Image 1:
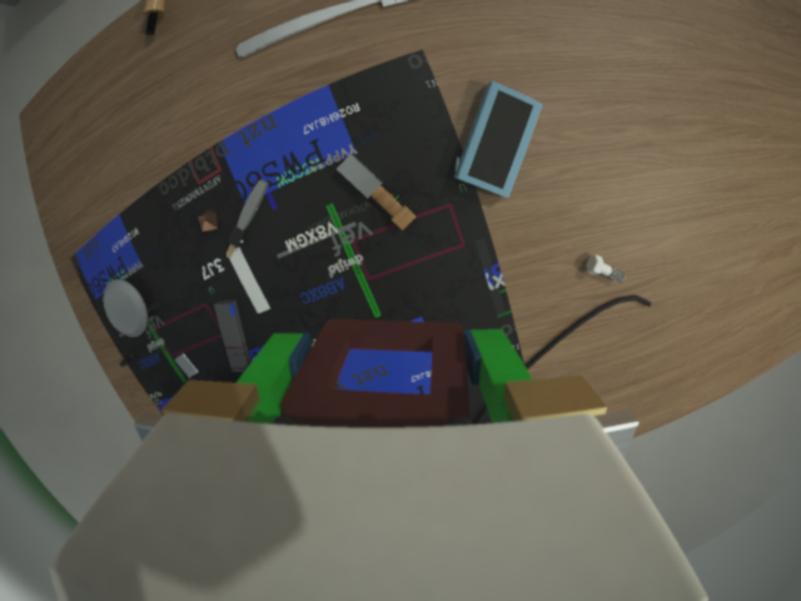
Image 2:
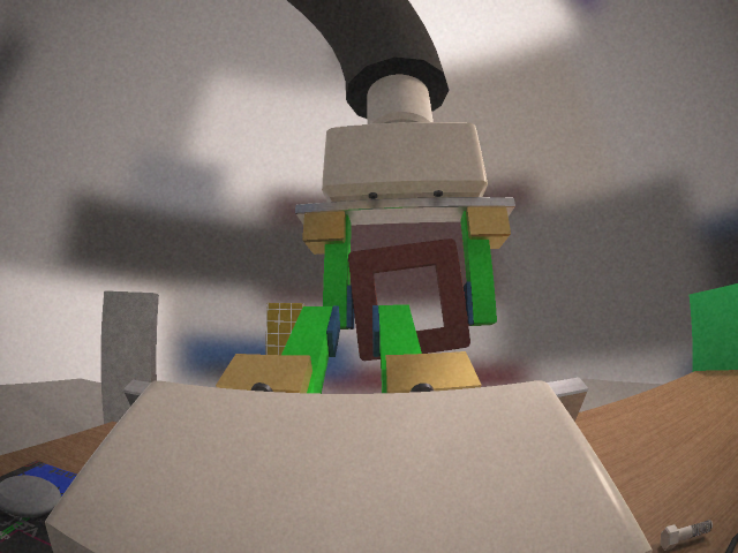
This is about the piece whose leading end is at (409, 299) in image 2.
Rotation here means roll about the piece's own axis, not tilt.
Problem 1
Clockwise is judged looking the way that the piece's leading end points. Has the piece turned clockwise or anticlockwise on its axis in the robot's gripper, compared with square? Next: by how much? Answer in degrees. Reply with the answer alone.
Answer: clockwise, 6°

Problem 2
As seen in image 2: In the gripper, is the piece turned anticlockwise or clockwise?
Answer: anticlockwise
